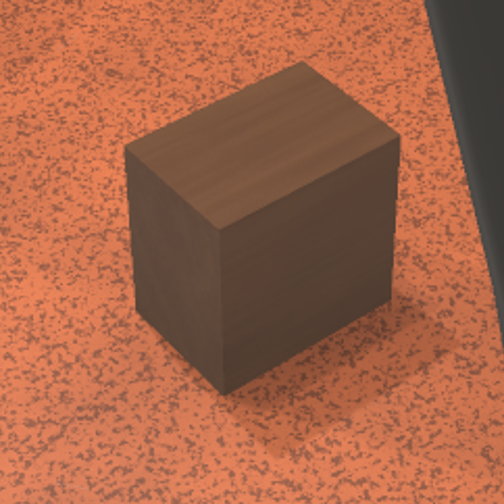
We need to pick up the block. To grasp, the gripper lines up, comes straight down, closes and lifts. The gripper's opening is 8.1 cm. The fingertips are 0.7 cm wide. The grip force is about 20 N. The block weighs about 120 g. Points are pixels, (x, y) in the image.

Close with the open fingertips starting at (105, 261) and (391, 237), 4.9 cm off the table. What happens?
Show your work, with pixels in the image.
Way in: clear.
The fingers overlap it by 1.8 cm from their tips.
They meet a corner or a slope.
That's too steep for friction to hold.
Answer: It slips out as the fingers close.
